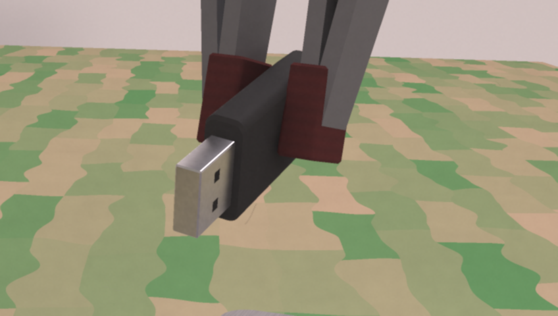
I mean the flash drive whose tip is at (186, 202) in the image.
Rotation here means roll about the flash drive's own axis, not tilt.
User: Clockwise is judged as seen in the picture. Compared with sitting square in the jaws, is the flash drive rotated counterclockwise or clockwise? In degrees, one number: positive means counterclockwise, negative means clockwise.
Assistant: -9
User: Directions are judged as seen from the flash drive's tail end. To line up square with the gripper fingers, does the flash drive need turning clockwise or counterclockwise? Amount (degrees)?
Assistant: Clockwise, 9°
